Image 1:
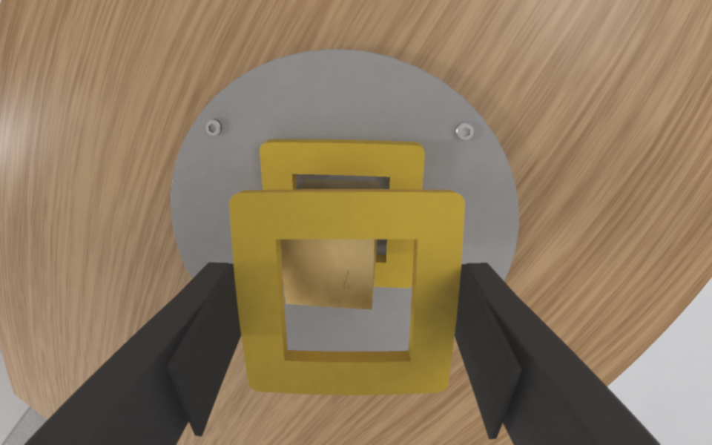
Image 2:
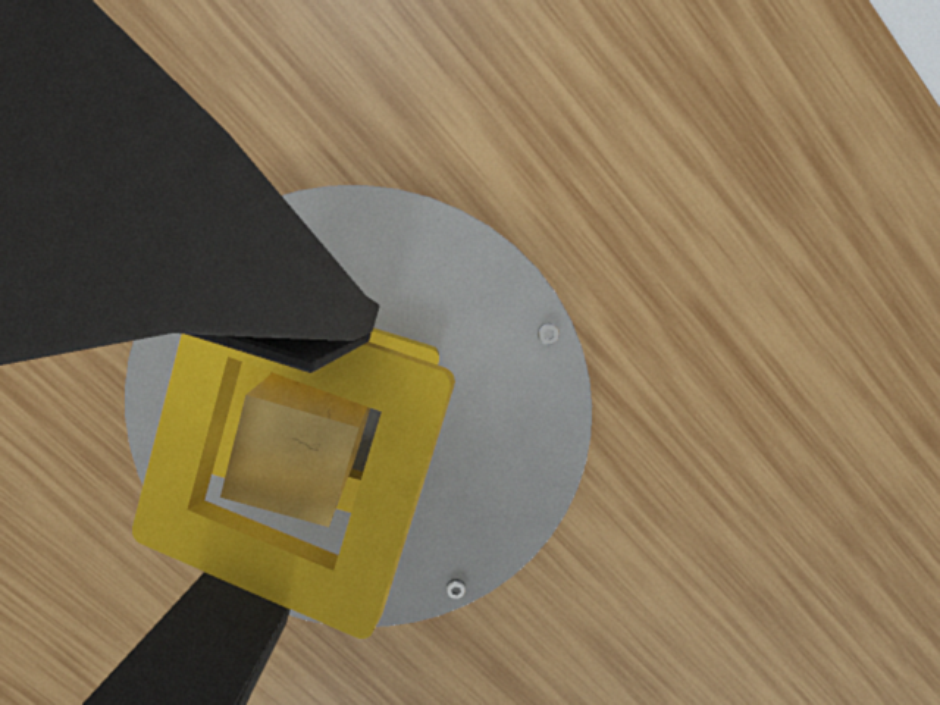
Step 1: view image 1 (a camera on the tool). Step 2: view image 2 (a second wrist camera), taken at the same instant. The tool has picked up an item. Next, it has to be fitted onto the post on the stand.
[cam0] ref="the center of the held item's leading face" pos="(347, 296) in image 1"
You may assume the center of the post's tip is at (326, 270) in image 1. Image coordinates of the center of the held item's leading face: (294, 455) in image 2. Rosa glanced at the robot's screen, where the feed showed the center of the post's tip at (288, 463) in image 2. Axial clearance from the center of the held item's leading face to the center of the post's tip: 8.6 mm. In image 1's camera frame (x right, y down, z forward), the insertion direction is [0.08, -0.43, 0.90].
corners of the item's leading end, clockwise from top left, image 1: (235, 190), (459, 189), (443, 380), (254, 379)
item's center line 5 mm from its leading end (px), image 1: (346, 304)
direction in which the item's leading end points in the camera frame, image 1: [0.00, -0.21, 0.98]
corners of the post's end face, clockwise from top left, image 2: (245, 394), (358, 427), (328, 527), (219, 497)
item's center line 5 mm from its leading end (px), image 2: (282, 461)
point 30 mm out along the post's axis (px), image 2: (237, 539)
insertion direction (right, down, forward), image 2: [-0.02, -0.20, 0.98]
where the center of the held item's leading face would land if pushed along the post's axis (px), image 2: (304, 439)
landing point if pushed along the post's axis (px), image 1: (350, 277)
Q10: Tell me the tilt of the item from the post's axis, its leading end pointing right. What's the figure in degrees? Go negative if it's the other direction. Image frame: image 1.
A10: -2
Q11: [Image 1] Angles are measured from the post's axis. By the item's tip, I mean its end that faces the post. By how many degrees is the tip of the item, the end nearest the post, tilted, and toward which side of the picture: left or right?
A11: 2° to the left
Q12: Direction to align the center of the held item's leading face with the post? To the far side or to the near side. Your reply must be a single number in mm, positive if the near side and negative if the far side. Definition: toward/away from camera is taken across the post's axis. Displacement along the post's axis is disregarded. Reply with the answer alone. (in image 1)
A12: 1
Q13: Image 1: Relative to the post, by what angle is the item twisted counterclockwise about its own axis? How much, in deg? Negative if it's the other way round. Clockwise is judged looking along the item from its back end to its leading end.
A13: 1
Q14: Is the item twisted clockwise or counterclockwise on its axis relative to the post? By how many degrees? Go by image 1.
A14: counterclockwise, 1°
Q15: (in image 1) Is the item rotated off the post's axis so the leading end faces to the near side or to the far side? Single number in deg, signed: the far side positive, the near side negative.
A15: 14
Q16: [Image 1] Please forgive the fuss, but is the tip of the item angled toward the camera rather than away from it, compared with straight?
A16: No
